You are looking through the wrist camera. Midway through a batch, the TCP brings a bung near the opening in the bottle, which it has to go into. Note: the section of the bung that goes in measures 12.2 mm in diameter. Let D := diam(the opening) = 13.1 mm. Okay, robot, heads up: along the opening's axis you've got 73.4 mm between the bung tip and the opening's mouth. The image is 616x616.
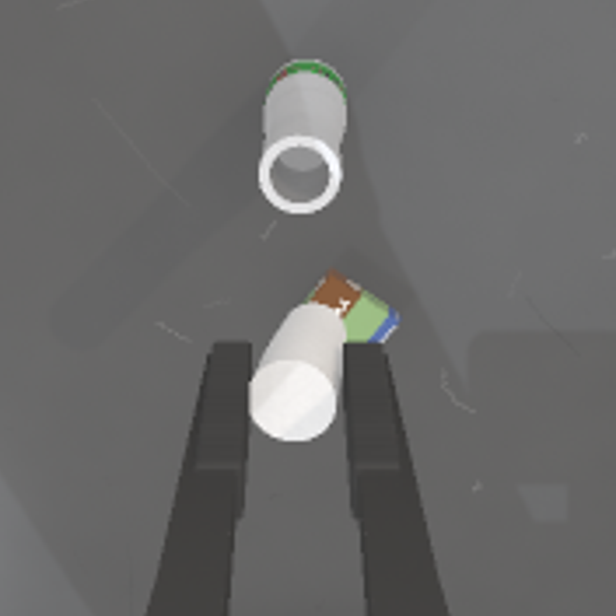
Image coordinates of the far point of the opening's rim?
(298, 203)
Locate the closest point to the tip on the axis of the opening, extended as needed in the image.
(288, 304)
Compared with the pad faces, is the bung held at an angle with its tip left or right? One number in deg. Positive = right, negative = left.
8
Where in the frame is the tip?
(314, 332)
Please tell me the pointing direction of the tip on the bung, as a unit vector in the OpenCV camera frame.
[0.14, -0.41, 0.90]
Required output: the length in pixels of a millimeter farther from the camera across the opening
4.4
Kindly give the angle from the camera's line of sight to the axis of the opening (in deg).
17
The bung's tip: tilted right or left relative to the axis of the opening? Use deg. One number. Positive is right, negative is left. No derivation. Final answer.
7
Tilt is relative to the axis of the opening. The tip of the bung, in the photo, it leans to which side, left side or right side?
right
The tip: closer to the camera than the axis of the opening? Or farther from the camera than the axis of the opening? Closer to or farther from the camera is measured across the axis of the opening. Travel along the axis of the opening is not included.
farther
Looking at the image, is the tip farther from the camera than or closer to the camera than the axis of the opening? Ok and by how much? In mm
5 mm farther
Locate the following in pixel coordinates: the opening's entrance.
(299, 175)
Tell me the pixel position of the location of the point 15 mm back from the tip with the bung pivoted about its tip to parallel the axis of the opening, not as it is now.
(313, 372)
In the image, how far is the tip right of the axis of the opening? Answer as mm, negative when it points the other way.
4
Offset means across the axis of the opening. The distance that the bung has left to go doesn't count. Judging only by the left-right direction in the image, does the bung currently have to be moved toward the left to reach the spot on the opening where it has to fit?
Yes
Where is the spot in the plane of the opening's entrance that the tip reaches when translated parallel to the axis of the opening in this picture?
(319, 196)
